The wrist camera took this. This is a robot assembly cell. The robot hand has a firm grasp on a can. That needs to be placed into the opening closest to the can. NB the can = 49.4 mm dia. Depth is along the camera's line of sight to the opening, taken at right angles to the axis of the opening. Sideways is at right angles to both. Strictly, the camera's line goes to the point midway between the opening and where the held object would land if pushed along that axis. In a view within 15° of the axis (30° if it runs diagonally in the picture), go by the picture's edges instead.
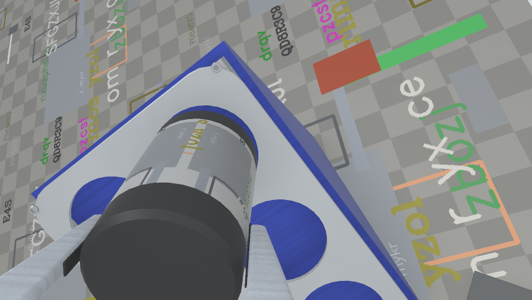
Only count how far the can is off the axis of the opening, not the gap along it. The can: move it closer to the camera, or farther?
Farther
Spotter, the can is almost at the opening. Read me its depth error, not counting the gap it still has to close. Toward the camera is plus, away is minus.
+3 mm
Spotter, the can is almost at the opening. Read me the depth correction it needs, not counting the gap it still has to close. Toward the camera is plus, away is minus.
-3 mm
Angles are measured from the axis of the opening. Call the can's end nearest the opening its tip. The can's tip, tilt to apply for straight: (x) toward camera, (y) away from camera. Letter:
y
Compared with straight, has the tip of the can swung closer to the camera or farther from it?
closer
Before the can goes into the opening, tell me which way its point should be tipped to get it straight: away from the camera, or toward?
Away
